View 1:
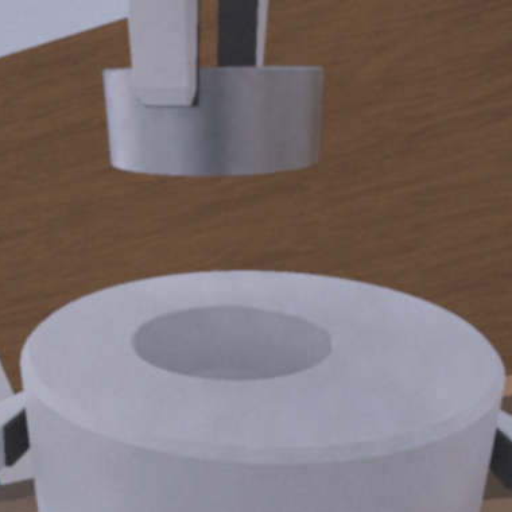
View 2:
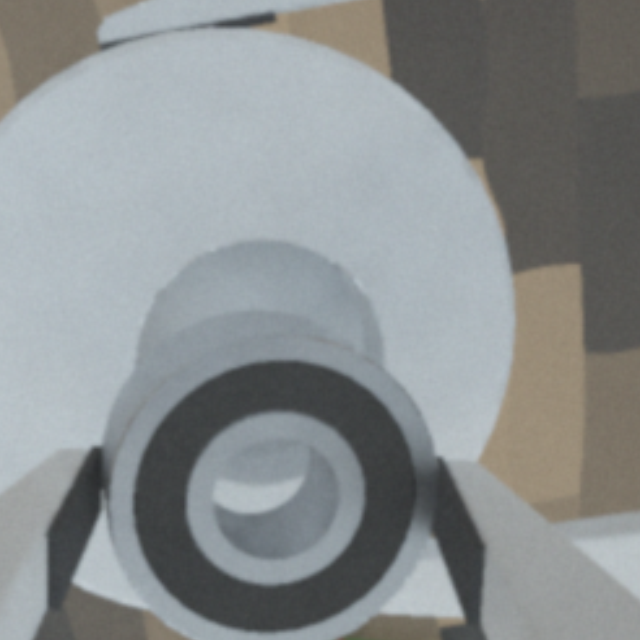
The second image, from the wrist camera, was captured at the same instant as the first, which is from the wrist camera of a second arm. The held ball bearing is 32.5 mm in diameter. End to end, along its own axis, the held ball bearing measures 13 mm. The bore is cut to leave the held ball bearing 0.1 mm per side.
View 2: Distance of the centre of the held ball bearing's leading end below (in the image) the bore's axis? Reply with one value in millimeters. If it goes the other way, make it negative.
4
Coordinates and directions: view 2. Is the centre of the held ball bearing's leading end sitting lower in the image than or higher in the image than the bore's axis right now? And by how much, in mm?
lower, 4 mm
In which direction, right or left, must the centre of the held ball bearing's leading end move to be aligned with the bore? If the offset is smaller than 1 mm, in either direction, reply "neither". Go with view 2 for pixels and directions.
right
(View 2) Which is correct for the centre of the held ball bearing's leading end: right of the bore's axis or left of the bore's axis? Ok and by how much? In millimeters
left, 4 mm
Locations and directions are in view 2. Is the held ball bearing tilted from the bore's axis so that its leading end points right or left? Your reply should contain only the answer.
left
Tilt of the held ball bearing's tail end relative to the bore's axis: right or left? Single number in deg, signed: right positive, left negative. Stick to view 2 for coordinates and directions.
3
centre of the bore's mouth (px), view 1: (232, 336)
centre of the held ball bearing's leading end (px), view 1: (215, 159)
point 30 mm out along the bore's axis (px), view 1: (235, 148)
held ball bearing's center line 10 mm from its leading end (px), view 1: (213, 91)
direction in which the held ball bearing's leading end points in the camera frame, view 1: [0.01, 0.92, 0.39]
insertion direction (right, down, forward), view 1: [-0.02, 0.94, 0.35]
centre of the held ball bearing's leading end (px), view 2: (252, 458)
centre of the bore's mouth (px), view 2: (261, 365)
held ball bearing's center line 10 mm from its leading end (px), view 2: (270, 489)
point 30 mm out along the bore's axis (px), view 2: (296, 424)
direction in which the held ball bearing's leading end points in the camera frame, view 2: [-0.13, -0.20, 0.97]
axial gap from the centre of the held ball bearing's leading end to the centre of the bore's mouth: 28 mm
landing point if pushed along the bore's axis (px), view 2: (227, 397)
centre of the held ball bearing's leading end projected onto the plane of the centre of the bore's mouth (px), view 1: (214, 325)
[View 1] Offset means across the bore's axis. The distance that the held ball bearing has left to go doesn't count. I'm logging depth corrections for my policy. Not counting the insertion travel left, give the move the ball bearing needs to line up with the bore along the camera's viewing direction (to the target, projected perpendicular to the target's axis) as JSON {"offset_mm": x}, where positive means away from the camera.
{"offset_mm": -5}
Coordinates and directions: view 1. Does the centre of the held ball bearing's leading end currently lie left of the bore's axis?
yes
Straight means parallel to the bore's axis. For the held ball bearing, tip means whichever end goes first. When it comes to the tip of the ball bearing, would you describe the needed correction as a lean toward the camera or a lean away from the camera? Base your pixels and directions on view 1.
Toward
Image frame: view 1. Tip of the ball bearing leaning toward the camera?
No
